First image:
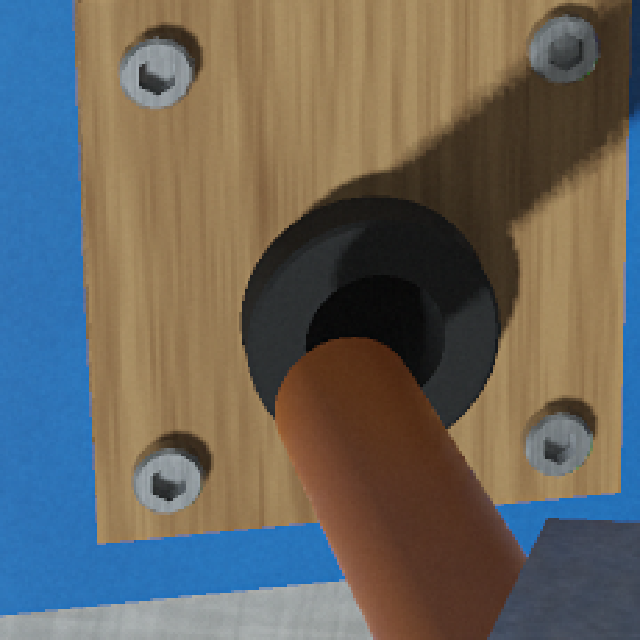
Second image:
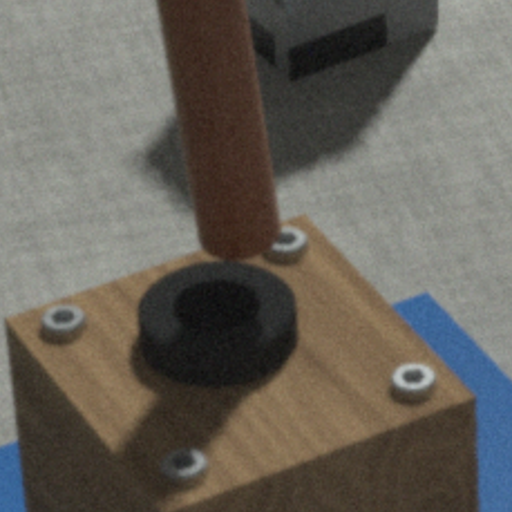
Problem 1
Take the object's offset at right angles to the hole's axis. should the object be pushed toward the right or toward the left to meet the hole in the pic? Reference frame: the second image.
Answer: toward the left
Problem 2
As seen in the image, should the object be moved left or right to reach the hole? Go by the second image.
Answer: Left
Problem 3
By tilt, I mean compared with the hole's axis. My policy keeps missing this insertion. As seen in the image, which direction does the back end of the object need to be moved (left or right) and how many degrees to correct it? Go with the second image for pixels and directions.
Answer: Right, 4 degrees
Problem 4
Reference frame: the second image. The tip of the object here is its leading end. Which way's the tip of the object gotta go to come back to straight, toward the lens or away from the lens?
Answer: Toward
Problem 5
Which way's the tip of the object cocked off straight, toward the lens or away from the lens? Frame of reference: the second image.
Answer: Away
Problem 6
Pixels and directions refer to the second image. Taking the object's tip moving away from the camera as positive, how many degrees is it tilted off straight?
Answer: 4°
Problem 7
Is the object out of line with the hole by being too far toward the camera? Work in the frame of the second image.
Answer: No
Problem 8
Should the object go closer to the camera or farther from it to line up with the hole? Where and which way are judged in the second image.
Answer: Closer
